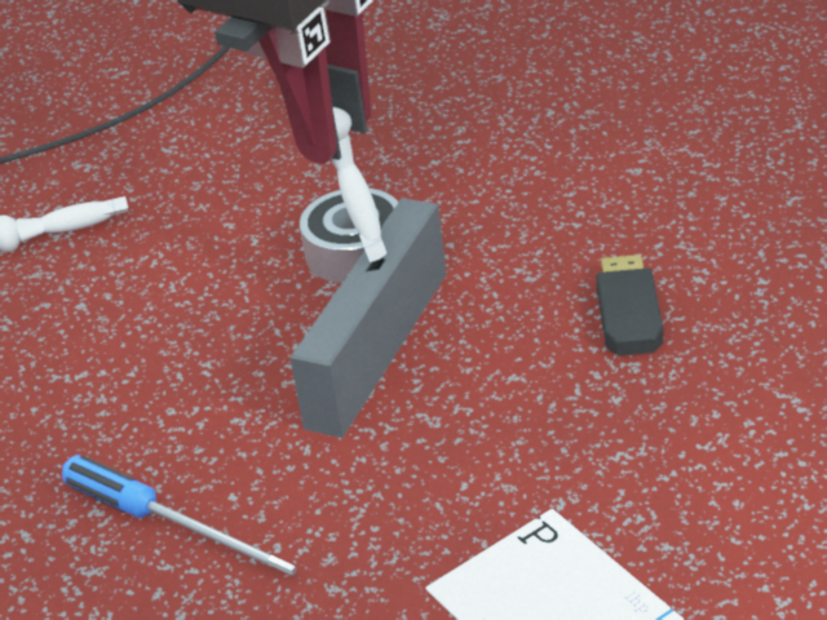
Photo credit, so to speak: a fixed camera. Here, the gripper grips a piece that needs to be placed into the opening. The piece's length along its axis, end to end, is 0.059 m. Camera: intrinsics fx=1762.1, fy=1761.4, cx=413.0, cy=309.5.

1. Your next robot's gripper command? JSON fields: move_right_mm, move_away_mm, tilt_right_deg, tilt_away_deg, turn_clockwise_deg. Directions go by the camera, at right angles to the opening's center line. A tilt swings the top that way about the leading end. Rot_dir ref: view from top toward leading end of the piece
{"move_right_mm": -1.5, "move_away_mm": 0.8, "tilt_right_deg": 12, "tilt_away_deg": -23, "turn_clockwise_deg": -8}
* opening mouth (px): x=376, y=263
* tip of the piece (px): x=379, y=256
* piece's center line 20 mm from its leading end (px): x=361, y=207
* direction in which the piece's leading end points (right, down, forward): [0.34, 0.90, 0.27]
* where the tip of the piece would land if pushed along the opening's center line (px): x=380, y=264
